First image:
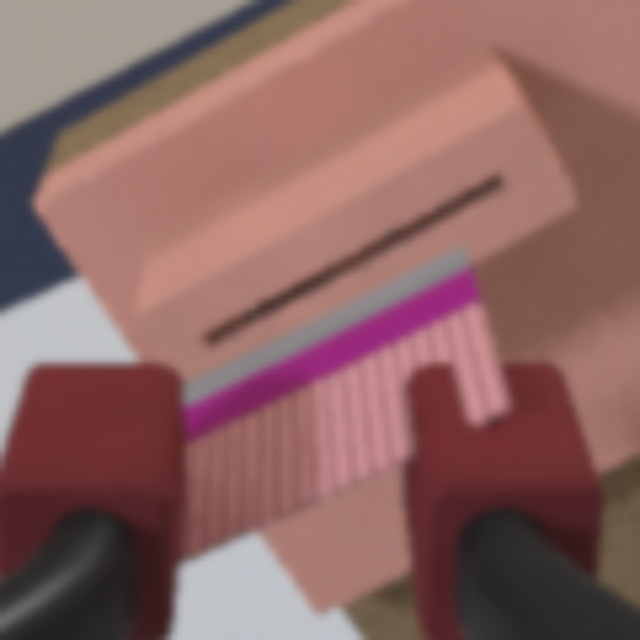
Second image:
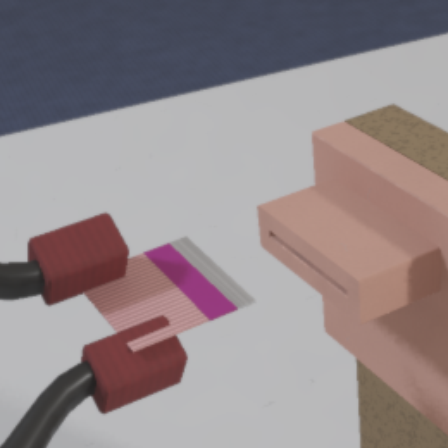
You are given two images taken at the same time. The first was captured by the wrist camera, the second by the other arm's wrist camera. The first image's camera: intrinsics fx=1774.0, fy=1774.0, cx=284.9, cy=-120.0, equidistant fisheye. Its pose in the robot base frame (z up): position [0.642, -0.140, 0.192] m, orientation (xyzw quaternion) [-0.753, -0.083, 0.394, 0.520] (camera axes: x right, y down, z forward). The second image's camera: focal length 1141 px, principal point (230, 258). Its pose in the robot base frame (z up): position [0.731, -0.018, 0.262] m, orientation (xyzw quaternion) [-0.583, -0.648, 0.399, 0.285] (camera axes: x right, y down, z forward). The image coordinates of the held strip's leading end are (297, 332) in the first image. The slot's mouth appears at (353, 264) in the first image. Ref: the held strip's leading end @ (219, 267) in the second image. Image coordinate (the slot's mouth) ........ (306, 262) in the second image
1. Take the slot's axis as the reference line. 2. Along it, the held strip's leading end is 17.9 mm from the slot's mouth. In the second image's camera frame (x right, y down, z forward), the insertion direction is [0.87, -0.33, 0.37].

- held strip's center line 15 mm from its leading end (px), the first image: (301, 426)
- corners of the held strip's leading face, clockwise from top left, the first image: (139, 405), (456, 248), (460, 255), (143, 411)
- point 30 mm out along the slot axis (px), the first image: (370, 429)
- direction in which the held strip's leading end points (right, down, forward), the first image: [-0.01, -0.18, 0.98]
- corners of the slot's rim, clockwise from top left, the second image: (269, 231), (346, 290), (346, 296), (269, 236)
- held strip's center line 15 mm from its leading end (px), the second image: (151, 294)
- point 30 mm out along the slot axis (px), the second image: (174, 313)
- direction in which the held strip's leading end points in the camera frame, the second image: [0.86, -0.34, 0.37]
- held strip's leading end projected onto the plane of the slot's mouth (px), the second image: (296, 238)
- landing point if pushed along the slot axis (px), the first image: (295, 244)

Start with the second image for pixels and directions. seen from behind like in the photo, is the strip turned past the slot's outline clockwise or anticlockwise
clockwise

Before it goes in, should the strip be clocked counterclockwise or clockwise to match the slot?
counterclockwise

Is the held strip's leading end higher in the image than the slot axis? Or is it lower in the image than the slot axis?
higher

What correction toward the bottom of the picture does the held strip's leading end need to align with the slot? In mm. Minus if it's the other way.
5.2

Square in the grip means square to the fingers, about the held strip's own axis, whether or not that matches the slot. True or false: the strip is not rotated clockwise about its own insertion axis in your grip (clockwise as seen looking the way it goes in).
True

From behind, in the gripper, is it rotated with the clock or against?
against
